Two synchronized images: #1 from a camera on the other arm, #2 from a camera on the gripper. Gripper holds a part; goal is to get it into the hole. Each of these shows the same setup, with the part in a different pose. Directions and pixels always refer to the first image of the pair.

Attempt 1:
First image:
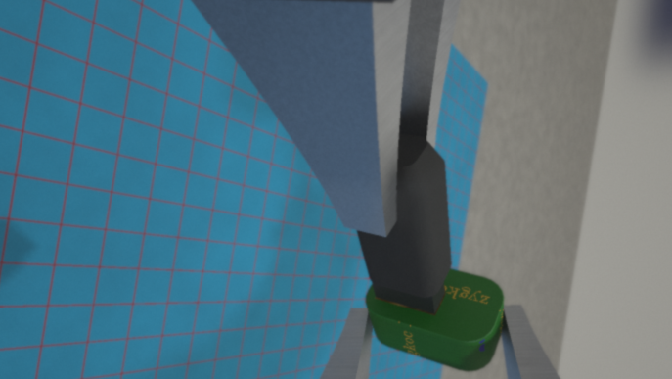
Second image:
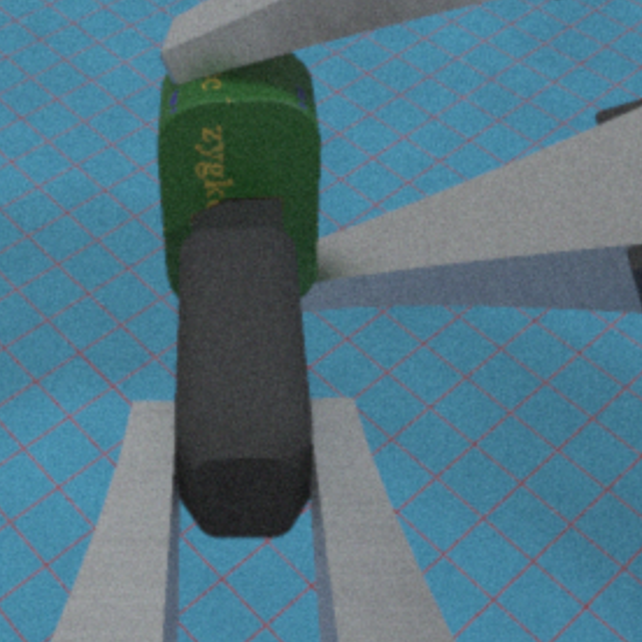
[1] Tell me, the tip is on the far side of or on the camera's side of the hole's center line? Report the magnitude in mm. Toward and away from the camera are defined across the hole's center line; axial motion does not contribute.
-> 0.0 mm
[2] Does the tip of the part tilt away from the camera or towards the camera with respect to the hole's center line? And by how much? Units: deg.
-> 0 degrees
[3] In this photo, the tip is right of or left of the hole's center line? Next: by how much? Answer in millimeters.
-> 0.0 mm
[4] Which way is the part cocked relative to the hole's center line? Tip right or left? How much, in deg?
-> 0 degrees
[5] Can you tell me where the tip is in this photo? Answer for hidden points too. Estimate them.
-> [413, 288]

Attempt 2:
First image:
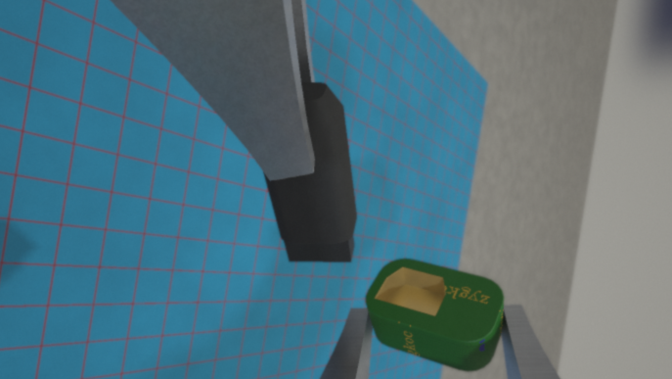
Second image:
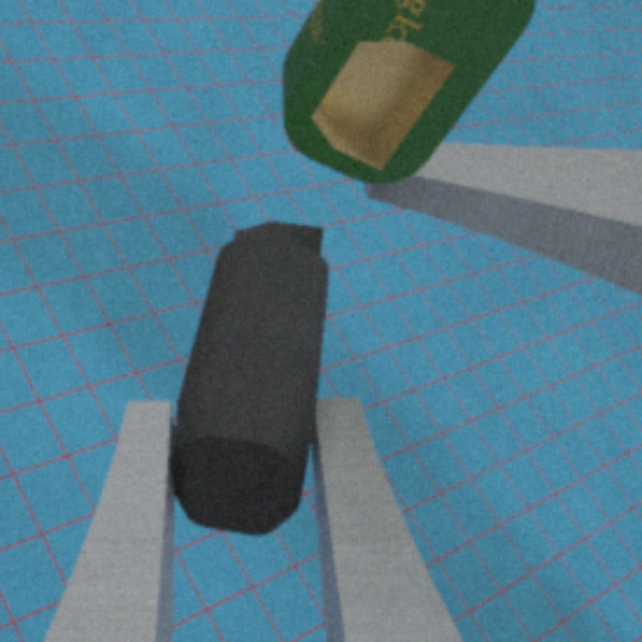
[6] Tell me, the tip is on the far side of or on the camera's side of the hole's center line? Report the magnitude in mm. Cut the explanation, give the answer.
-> 19.3 mm to the far side
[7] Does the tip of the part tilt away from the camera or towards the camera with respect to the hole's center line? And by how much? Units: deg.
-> 5 degrees towards
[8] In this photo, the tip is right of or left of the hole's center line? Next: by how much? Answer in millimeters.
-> 23.1 mm left
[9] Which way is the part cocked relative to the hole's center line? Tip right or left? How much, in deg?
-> 6 degrees left
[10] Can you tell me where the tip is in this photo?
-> [324, 248]

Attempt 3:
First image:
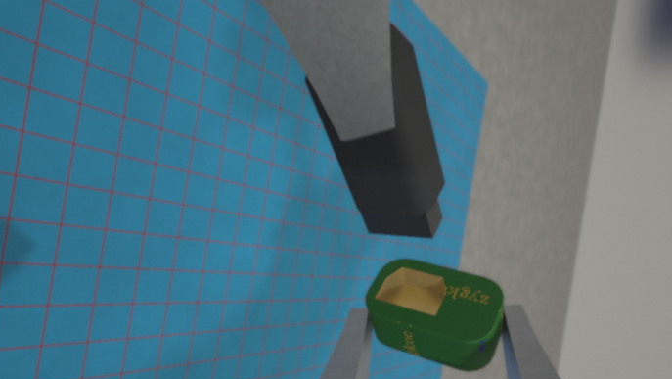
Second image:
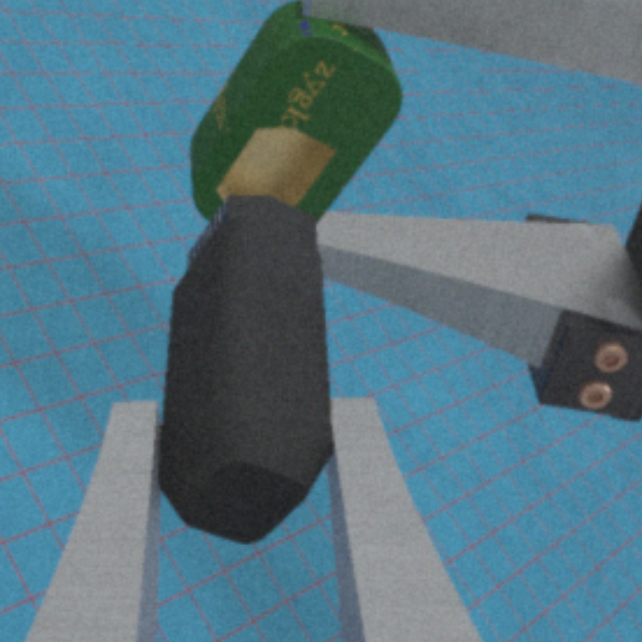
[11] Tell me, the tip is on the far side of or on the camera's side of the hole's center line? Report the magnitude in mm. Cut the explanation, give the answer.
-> 5.9 mm to the far side
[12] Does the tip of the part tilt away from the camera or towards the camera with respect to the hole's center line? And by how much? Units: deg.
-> 4 degrees towards
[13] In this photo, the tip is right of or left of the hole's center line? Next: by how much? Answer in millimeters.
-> 1.8 mm right
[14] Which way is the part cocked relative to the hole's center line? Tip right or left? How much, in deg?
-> 7 degrees right
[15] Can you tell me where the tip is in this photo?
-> [409, 220]

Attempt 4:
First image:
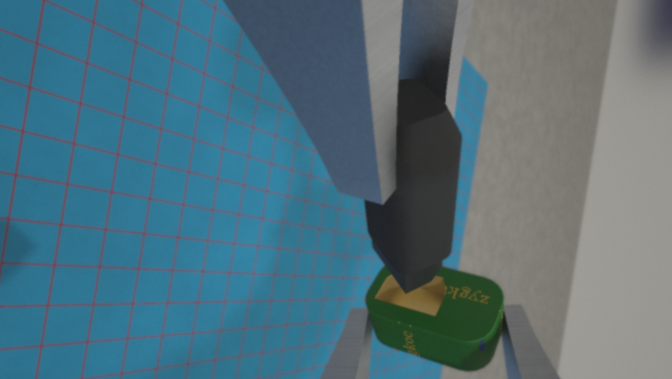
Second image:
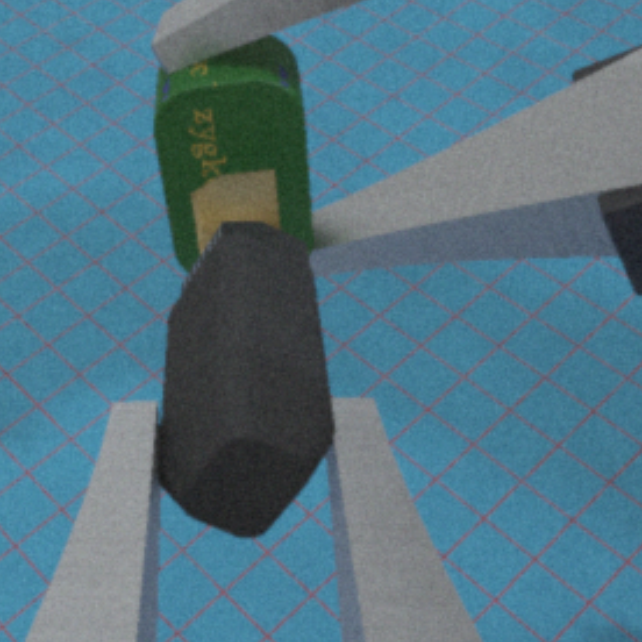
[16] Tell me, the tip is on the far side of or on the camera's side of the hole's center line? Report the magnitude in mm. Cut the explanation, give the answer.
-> 0.1 mm to the camera's side
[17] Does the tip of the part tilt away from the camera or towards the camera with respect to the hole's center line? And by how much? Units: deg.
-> 4 degrees away
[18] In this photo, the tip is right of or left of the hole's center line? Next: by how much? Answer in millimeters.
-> 0.1 mm right
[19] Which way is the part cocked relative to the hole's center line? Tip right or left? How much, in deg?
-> 5 degrees left
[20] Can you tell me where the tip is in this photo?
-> [409, 260]
